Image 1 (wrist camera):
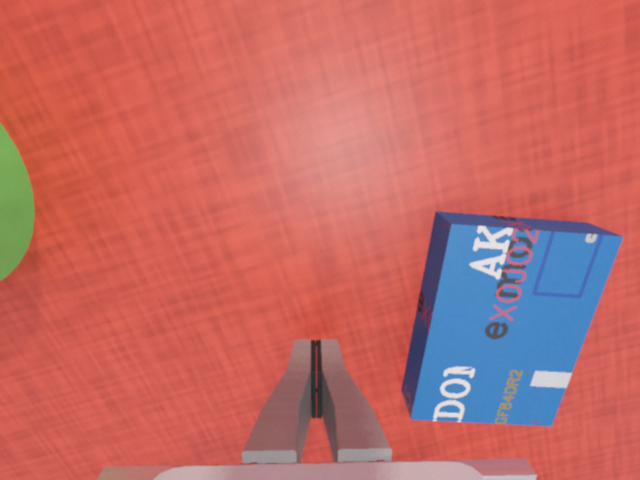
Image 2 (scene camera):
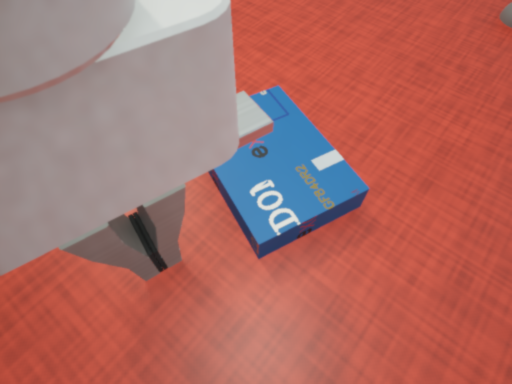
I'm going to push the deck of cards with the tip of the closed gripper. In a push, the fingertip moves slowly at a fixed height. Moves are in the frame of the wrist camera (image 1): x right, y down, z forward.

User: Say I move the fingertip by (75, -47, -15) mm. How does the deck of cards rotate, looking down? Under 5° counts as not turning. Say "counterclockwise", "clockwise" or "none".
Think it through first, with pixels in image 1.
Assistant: The push goes from (316, 361) to (502, 255).
In image 1, it goes mostly right.
The center of mass is at (496, 324). Projected to the push's height, it's at (499, 327).
The push's line passes above the center of mass.
Pushing right, above the center of mass, turns it clockwise.
Answer: clockwise

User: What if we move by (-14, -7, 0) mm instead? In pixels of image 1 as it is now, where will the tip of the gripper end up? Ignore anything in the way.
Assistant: (283, 346)

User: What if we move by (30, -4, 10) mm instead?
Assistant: (380, 344)
